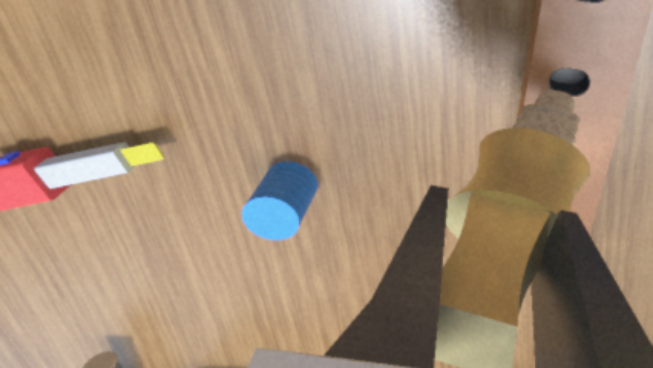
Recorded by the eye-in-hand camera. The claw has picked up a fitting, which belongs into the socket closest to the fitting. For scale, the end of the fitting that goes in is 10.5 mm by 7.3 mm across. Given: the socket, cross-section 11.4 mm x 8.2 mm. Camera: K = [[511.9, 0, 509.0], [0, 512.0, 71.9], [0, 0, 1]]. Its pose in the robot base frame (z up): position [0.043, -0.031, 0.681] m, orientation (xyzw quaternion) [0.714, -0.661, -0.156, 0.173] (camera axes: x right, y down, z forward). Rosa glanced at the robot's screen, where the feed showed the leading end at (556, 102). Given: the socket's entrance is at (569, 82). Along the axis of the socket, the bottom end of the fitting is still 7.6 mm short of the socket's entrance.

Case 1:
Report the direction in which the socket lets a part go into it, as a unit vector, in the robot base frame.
[0.00, 0.00, -1.00]
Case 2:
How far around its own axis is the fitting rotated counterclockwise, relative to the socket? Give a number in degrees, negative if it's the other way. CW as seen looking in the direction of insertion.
3
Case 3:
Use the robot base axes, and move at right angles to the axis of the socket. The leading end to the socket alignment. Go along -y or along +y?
-y
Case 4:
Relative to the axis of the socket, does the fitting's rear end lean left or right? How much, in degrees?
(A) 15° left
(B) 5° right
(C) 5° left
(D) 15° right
A
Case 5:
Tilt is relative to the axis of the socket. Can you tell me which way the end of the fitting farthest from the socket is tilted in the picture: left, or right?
Left
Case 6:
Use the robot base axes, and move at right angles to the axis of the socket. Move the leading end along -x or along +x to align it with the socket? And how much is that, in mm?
2 mm +x
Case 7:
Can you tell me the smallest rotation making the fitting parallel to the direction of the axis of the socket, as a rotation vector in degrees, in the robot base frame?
[15, 0, 0]
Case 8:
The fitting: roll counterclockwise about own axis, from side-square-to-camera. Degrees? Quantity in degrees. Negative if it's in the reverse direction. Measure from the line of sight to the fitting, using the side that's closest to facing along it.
12
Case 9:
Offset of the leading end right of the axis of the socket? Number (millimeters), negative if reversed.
-5
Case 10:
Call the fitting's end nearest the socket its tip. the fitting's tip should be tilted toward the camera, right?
yes
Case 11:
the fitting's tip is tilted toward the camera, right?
no
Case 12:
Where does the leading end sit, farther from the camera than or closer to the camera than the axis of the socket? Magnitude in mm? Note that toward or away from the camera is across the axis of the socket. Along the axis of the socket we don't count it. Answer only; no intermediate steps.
1 mm farther
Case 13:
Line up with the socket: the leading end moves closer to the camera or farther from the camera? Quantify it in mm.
1 mm closer
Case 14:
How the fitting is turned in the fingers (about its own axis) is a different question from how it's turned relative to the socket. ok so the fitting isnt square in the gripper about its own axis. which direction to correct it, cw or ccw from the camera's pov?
cw
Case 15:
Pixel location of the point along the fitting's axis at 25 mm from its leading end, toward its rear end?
(536, 152)
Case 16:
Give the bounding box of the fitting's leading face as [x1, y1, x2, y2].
[538, 89, 574, 114]
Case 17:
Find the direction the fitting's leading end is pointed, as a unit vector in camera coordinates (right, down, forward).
[0.26, -0.42, 0.87]
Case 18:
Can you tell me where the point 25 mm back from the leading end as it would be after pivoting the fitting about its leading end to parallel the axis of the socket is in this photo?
(565, 156)
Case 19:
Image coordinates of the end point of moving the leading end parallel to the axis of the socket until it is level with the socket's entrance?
(553, 88)
